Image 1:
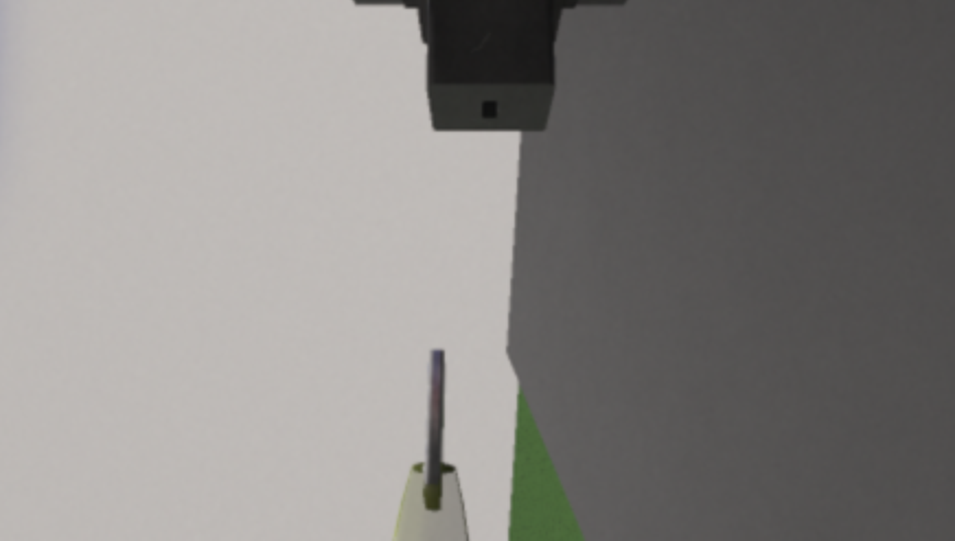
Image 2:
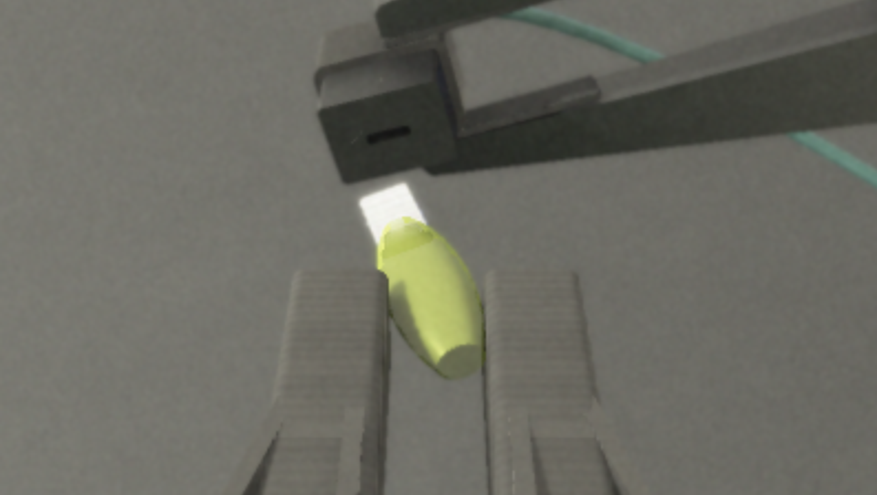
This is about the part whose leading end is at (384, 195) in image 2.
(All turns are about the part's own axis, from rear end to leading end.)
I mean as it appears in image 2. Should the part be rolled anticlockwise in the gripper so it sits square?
No
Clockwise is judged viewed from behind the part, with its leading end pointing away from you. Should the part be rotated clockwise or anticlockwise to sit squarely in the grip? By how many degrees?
16 degrees clockwise
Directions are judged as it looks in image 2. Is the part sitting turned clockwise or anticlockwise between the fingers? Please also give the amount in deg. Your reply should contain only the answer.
16 degrees anticlockwise
